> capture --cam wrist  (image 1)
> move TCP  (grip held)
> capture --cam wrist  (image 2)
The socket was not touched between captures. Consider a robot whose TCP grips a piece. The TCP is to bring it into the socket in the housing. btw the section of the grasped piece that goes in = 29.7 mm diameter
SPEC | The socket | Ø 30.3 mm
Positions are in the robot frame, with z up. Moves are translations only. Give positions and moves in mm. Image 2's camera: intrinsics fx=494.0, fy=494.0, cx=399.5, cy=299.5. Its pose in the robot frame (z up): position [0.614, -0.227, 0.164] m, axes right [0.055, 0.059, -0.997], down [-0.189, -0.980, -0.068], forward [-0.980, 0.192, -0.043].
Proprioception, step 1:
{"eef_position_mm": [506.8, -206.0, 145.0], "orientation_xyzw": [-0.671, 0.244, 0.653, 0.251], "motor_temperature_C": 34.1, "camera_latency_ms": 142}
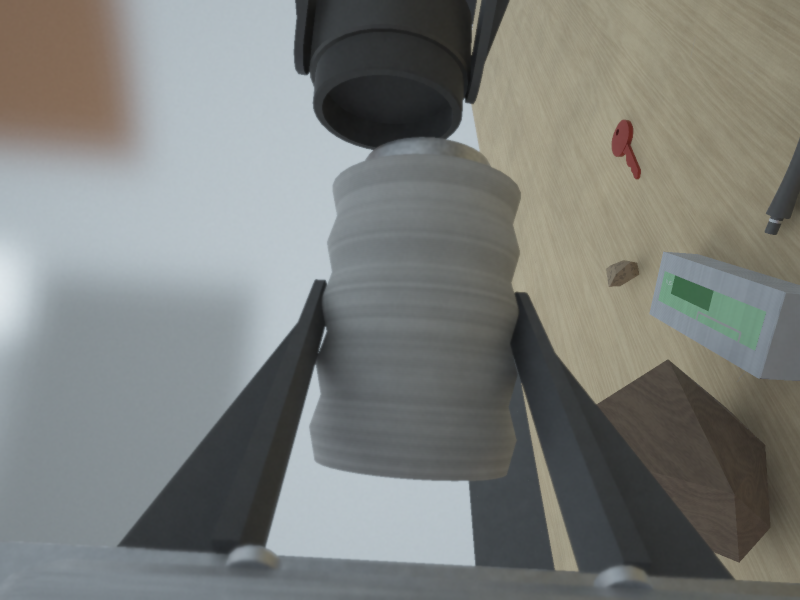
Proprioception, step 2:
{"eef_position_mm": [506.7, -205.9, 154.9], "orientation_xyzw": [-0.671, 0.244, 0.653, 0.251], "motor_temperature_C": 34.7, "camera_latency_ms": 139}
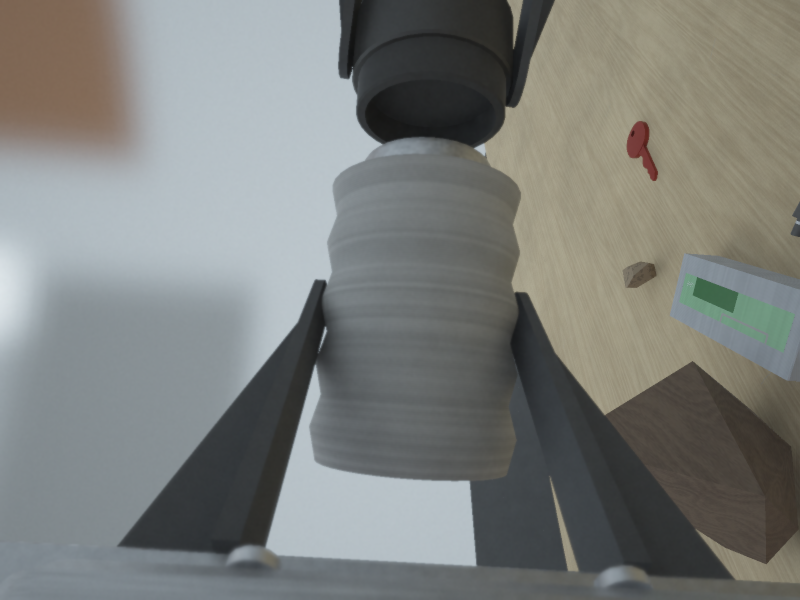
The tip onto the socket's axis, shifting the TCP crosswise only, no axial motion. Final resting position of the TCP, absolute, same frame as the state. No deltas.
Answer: [506.7, -205.9, 154.9]
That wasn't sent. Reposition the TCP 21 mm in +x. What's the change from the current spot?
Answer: [21.0, 0.0, 0.0]
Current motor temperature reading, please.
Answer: 34.7 C
